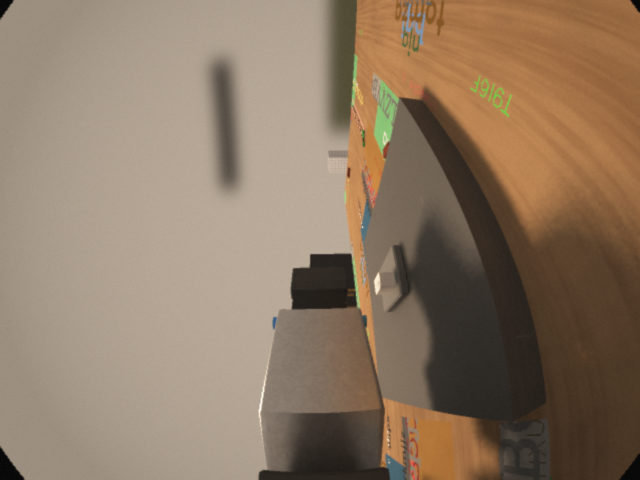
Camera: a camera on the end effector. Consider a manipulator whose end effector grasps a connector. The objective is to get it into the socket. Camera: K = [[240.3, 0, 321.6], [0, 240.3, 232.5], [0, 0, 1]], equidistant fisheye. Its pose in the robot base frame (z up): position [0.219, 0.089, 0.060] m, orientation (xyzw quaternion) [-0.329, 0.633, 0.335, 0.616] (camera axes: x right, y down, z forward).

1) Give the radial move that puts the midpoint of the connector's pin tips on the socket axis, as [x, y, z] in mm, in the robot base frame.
[4.4, 0.1, 0.0]
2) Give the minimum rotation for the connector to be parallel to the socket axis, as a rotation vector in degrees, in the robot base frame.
[-9, 1, 0]
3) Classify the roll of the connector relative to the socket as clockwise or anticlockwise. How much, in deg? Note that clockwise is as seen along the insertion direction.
Unclear from this view: somewhere between 19 degrees clockwise and 33 degrees anticlockwise. A closer look or another angle would help.
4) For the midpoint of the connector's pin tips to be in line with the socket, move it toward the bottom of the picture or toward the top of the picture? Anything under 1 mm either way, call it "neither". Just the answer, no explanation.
Up
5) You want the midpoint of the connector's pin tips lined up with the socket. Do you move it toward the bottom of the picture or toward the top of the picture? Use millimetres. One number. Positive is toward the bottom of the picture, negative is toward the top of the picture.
-4.1
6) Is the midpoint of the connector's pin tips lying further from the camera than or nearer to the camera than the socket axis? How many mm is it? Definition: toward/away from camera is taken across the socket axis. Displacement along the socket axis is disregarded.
Unclear from this view: somewhere between 5.0 mm nearer and 6.0 mm further. I'd look again from closer, or from another side.
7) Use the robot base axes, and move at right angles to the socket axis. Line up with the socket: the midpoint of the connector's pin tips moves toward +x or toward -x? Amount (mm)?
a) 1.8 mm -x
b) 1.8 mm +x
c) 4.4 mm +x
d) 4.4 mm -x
c
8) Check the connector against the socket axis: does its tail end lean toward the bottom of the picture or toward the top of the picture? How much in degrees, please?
Unclear from this view: somewhere between 16 degrees up and 12 degrees down. A closer look or another angle would help.
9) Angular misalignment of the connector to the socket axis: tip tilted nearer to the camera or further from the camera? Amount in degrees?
Can't tell exactly from this view: somewhere between 3 degrees nearer and 25 degrees further. I'd look again from closer, or from another side.
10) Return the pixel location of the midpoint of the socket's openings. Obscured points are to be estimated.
(377, 283)
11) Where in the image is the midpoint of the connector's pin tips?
(354, 292)
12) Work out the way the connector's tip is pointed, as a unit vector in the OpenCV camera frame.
[0.99, 0.06, 0.15]
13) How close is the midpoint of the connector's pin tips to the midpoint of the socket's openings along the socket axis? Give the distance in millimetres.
13.3 mm
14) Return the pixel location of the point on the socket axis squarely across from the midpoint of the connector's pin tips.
(353, 284)
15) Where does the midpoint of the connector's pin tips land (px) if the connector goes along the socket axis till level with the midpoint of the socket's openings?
(378, 291)
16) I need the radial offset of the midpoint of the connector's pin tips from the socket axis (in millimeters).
4.4 mm
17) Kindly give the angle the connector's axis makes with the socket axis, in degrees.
9 degrees
